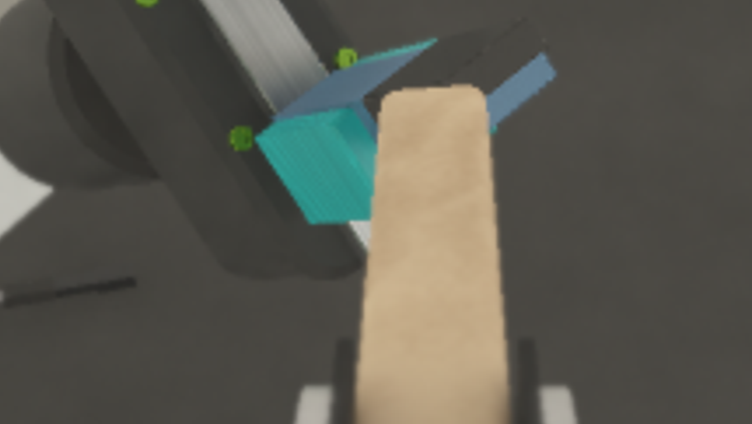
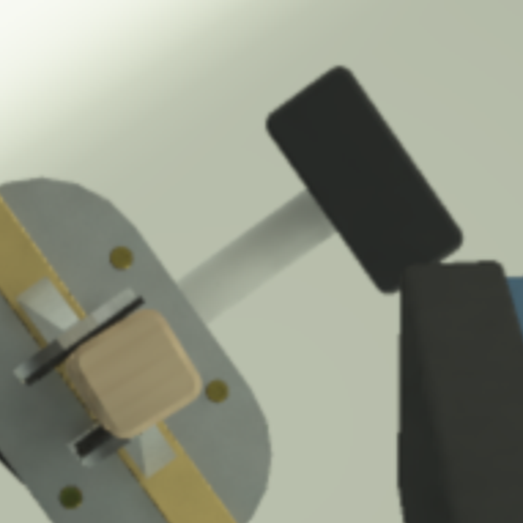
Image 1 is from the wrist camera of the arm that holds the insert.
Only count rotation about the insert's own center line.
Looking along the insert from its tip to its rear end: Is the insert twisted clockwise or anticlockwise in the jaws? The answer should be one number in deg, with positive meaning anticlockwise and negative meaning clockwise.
-4

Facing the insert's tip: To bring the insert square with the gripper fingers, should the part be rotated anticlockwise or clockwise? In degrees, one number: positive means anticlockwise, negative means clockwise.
4

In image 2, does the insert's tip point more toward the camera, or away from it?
toward
